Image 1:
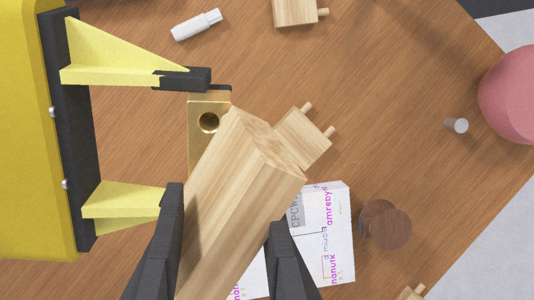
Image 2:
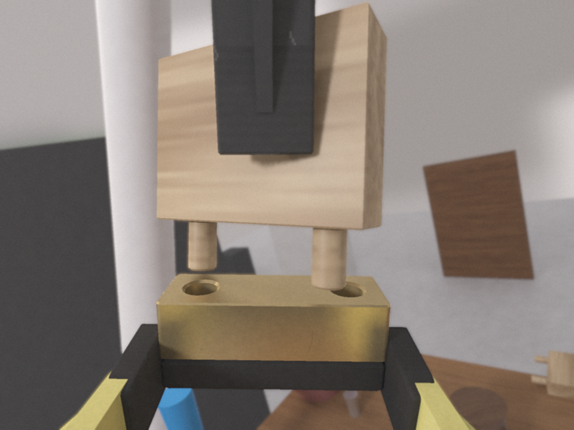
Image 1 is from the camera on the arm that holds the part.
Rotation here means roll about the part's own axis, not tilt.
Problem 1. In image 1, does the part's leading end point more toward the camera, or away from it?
Away

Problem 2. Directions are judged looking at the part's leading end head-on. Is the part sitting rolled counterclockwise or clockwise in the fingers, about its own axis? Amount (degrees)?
29° counterclockwise
